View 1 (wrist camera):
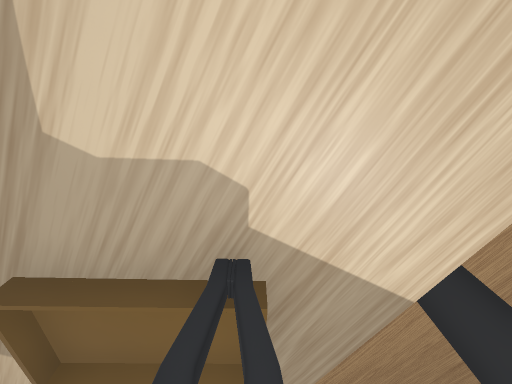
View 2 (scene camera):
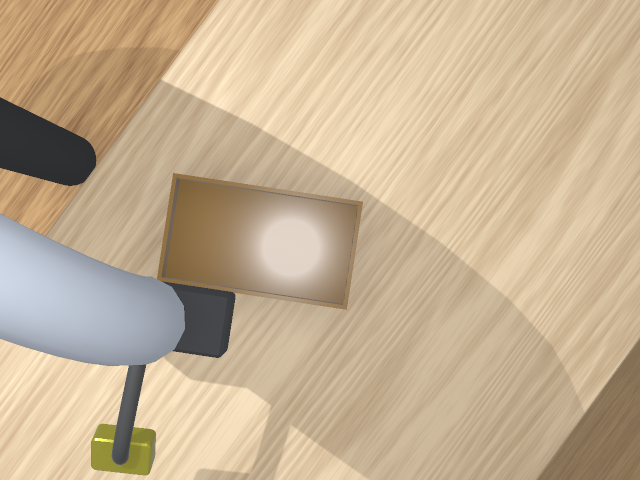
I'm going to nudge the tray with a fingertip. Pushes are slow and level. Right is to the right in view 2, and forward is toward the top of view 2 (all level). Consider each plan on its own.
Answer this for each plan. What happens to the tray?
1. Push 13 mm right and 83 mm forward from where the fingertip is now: It slides, and turns clockwise by about 30° (seen from above).
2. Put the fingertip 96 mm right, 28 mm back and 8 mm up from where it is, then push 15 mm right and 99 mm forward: It slides, and turns counterclockwise by about 25° (seen from above).
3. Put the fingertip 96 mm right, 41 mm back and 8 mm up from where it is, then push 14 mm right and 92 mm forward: It slides, and turns counterclockwise by about 20° (seen from above).
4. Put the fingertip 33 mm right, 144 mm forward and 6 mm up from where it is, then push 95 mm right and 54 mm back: It slides, and turns clockwise by about 10° (seen from above).
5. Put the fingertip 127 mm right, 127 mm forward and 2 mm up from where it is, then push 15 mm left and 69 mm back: It slides, and turns clockwise by about 20° (seen from above).
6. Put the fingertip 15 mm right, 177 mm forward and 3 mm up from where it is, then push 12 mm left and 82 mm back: It slides, and turns counterclockwise by about 15° (seen from above).
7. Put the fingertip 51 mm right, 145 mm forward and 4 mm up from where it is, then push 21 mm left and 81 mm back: It slides, and turns counterclockwise by about 30° (seen from above).
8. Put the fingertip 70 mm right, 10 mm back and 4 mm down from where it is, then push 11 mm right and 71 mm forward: It slides along with almost no turn.
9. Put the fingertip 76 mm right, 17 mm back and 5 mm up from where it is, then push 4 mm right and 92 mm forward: It slides along with almost no turn.
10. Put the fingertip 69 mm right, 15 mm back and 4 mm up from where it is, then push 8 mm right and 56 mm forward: It slides along with almost no turn.
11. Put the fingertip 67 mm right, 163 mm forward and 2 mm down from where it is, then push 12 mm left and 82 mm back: It slides, and turns counterclockwise by about 15° (seen from above).
